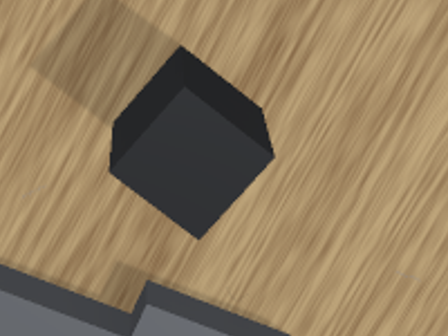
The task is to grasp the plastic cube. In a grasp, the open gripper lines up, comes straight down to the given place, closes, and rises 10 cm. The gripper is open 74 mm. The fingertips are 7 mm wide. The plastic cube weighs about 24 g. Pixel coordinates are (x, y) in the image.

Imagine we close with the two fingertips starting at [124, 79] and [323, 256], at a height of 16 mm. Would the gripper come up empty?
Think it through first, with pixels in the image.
Way in: clear.
The fingers overlap it by 14 mm from their tips.
Width at the pads: 29 mm
Once gripped, the pads press on it head-on.
Weight: about 24 g
Center of mass: [189, 138], 1 mm horizontally from the middle of where it's gripped
The pads can hold that.
Answer: No
